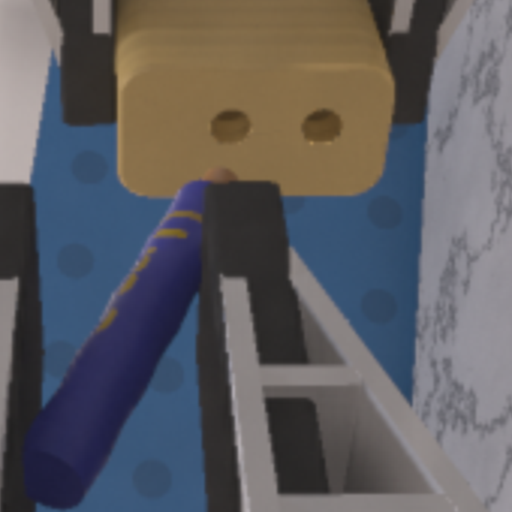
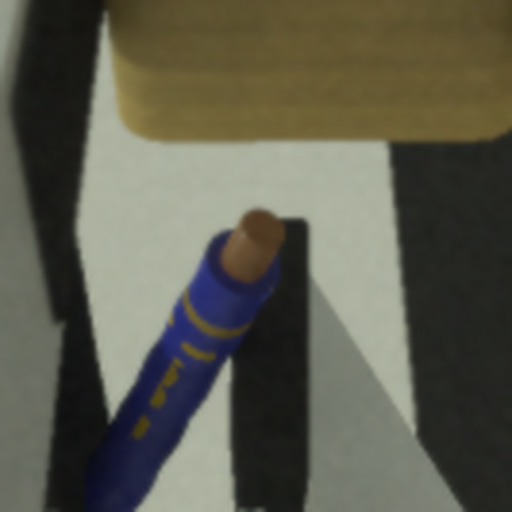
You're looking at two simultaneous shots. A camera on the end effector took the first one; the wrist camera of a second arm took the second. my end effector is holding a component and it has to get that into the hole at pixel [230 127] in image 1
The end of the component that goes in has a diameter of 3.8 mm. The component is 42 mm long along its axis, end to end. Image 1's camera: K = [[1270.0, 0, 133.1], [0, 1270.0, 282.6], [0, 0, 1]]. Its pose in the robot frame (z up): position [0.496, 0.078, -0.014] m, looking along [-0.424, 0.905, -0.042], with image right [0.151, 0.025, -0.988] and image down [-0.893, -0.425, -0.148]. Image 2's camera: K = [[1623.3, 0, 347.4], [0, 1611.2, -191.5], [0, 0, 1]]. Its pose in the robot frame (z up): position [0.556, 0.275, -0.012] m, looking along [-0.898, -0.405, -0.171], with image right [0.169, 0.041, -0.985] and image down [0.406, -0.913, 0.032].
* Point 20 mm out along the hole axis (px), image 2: (290, 231)
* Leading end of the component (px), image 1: (222, 183)
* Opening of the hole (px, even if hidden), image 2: (286, 67)
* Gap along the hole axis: 14.9 mm
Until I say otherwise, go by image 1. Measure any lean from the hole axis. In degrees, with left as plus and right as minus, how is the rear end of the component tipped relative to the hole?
+21°
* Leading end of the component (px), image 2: (263, 227)
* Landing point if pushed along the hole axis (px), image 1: (213, 100)
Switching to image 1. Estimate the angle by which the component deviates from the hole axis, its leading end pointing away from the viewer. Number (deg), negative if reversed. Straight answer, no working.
5
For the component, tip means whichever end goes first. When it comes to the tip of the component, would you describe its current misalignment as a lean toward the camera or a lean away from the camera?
Away
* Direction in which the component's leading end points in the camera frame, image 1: [0.36, -0.58, 0.74]
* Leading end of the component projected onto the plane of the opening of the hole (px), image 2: (258, 102)
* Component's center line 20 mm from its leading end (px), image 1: (150, 305)
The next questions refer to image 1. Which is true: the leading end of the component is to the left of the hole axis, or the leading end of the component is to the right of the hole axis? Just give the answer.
Left
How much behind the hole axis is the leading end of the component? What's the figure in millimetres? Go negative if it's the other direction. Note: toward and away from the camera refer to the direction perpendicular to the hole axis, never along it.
-3.6
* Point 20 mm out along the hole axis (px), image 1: (245, 242)
